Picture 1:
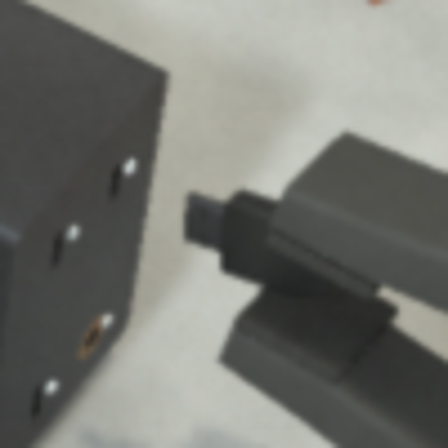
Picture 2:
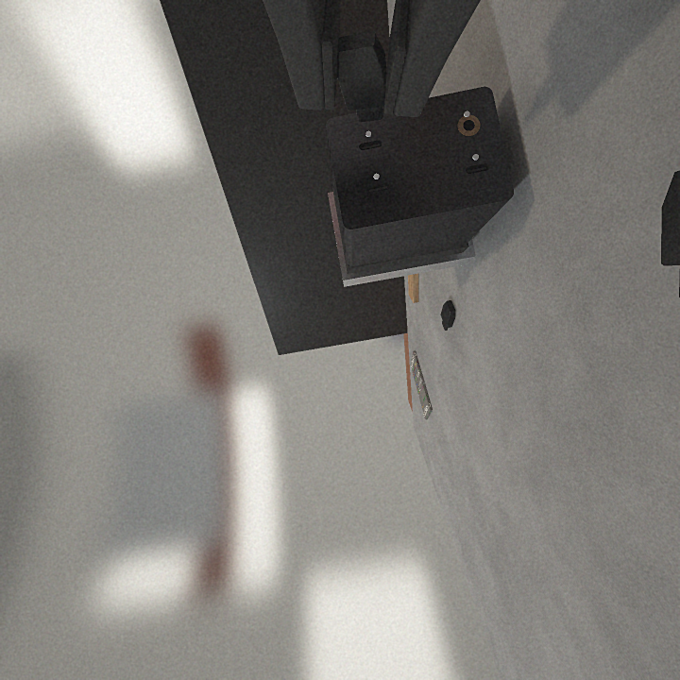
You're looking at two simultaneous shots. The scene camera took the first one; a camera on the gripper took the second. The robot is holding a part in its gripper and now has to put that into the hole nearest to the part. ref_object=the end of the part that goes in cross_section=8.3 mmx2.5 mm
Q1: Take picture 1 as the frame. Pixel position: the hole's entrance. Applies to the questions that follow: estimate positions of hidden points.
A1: (115, 184)

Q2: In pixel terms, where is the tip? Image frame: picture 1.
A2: (187, 215)

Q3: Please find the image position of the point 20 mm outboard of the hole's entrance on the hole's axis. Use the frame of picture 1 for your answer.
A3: (231, 243)

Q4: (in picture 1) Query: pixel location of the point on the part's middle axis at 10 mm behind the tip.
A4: (247, 236)

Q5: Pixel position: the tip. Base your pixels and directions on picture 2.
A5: (370, 117)

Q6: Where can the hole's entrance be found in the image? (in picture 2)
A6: (370, 145)

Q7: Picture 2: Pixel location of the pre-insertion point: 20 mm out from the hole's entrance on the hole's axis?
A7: (373, 98)

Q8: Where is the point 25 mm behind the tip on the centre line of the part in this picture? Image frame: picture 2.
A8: (356, 41)

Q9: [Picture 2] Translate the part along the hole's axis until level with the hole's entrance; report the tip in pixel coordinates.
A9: (369, 144)

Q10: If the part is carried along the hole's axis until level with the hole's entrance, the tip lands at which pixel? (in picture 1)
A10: (117, 180)

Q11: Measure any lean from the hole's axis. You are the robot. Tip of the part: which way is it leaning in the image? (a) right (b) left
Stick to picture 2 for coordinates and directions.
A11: a

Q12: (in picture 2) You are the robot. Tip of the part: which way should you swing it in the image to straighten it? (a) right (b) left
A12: b

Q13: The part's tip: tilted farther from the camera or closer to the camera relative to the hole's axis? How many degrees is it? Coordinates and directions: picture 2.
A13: farther, 2 degrees

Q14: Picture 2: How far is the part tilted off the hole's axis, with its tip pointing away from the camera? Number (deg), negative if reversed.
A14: 2

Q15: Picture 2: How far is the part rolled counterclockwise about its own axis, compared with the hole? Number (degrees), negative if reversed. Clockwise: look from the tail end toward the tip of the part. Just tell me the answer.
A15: -14

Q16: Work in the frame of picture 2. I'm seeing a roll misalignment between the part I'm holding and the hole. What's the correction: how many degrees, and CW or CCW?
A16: 14° CCW

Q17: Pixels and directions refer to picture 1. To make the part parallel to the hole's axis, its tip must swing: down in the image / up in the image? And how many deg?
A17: up, 8 degrees

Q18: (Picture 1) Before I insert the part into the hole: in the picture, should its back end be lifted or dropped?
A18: Dropped
